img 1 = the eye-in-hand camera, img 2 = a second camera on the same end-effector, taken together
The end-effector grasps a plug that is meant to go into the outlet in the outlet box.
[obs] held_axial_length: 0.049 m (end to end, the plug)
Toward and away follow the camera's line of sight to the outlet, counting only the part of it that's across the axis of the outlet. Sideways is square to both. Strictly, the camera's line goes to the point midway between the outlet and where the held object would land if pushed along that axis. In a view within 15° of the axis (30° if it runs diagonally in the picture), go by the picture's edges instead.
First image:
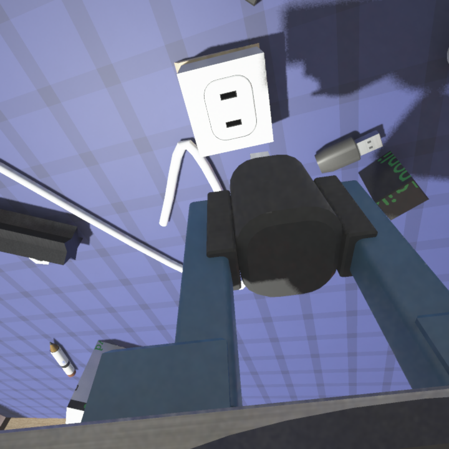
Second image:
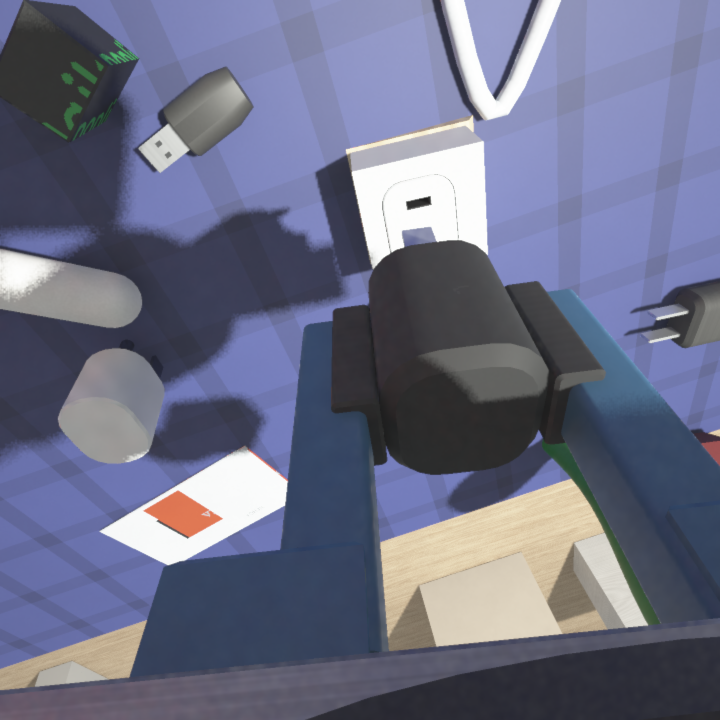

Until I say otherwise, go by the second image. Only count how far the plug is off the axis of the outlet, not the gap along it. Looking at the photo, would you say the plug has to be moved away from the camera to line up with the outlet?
Yes
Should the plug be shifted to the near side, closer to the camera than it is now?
No
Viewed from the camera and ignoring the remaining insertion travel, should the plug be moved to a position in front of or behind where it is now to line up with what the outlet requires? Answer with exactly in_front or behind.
behind
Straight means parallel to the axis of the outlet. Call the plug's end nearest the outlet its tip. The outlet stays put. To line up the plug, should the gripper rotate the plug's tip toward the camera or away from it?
Rotate the tip 3° away from the camera.
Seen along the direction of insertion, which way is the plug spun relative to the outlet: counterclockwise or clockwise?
It's spun clockwise.
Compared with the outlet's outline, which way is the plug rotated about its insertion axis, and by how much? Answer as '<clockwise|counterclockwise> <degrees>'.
clockwise 4
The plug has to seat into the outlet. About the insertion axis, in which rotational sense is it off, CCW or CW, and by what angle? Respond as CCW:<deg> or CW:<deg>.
CW:4
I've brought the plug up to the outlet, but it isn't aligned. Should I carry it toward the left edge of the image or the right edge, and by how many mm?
The right edge, 4 mm
